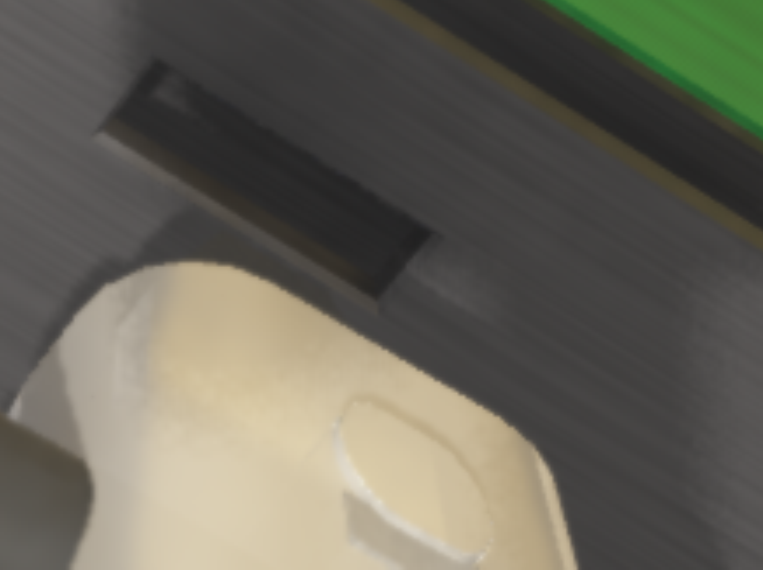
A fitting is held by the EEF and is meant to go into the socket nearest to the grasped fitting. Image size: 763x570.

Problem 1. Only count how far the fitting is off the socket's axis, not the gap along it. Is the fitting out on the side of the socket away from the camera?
Yes
